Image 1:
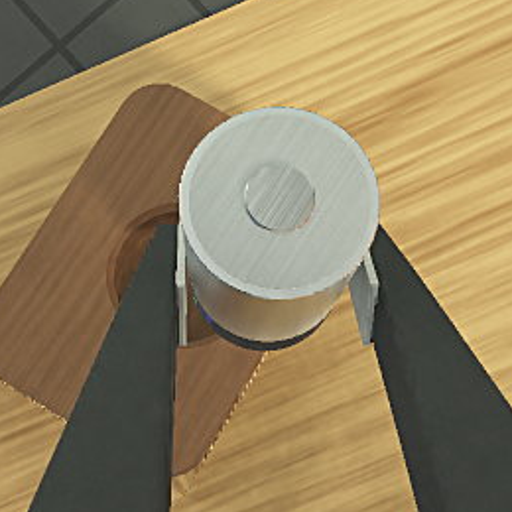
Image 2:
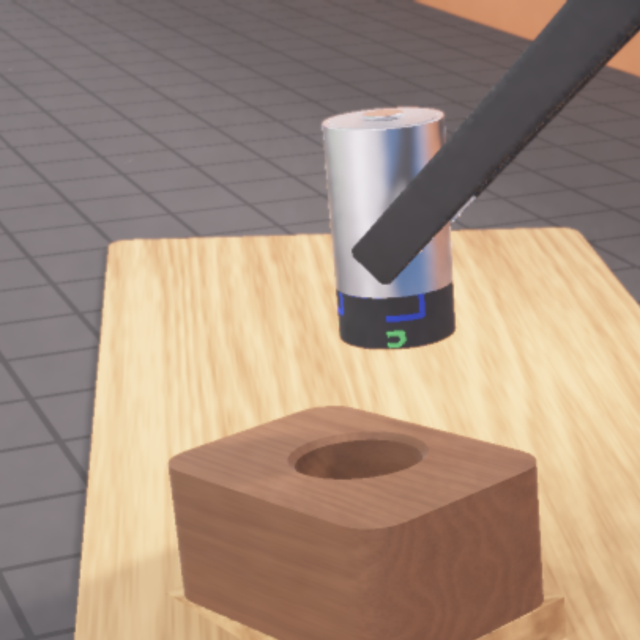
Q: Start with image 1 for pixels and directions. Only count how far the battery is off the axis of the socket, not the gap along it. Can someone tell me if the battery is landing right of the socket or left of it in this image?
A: It's landing right of it.

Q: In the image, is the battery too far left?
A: No

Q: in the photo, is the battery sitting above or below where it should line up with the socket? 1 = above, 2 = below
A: 2

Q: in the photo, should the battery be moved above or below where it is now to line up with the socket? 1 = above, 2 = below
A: 1

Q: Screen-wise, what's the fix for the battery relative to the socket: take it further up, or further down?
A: Take it further up on the screen.
